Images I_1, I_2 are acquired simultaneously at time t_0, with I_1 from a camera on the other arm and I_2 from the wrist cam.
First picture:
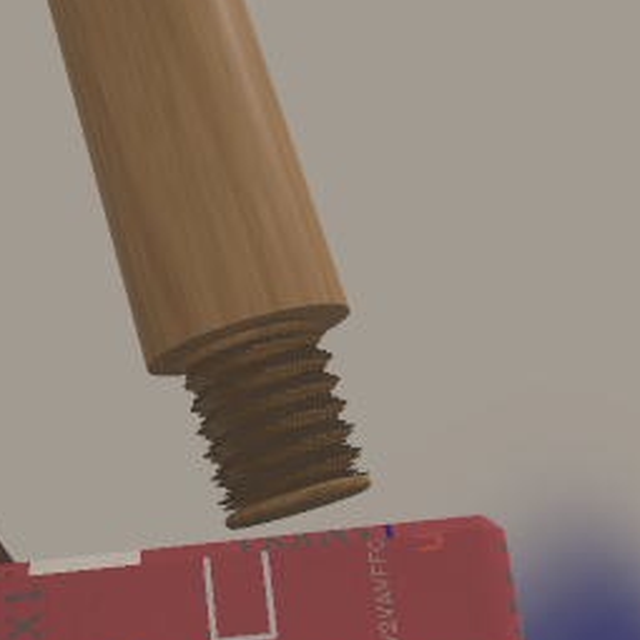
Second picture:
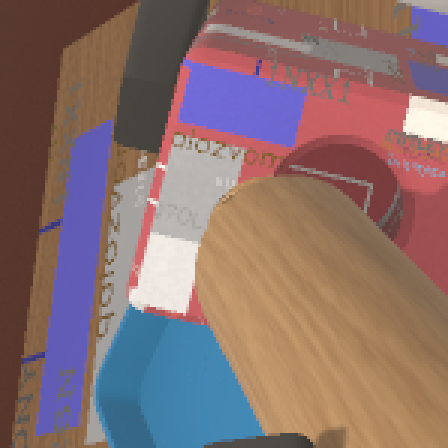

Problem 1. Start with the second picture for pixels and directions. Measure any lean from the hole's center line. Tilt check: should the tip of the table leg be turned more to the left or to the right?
right
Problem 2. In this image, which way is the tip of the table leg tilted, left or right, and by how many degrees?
Left, 11 degrees
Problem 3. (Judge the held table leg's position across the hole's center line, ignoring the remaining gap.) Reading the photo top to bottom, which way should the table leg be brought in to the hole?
Toward the top
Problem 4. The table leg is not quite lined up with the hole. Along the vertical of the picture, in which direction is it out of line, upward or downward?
Downward
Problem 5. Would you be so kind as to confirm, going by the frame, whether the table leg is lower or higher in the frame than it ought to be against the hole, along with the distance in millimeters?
Lower, 1.8 mm
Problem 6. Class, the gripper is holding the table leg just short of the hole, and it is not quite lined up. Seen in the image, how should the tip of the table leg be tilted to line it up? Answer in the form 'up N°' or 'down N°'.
up 3°
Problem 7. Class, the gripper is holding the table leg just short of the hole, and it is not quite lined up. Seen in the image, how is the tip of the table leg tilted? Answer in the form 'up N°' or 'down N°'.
down 3°
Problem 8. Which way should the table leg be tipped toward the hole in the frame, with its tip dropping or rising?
rising
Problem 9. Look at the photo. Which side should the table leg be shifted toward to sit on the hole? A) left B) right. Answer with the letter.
B
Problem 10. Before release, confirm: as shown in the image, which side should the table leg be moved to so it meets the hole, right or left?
Right
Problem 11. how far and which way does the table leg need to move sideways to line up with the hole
10.0 mm right
